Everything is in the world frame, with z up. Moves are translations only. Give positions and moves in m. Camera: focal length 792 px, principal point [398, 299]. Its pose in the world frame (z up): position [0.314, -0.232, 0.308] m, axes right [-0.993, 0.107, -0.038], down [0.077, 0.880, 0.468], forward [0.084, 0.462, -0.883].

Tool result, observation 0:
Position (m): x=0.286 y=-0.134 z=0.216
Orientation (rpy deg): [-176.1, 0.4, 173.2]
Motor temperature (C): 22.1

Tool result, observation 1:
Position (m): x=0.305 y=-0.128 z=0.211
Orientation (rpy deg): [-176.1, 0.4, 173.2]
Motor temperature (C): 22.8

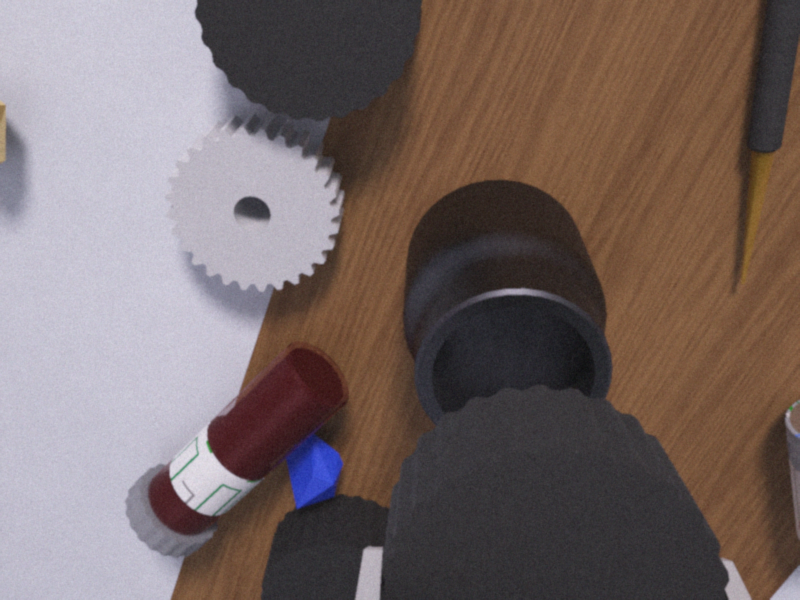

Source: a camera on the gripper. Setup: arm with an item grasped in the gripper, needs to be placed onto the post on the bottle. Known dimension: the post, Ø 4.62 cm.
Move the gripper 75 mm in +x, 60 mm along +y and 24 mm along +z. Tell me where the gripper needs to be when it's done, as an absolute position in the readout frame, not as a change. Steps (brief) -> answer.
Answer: Now at x=0.305 y=-0.128 z=0.211
Move by x=0.075 y=0.060 z=0.024
x: 0.305 + 0.075 = 0.380
y: -0.128 + 0.060 = -0.068
z: 0.211 + 0.024 = 0.235
So: x=0.380 y=-0.068 z=0.235

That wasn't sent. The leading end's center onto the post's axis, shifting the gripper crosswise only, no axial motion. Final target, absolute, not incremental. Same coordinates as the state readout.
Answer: x=0.305 y=-0.129 z=0.211

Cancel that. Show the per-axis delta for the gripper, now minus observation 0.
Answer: x=0.019 y=0.006 z=-0.005
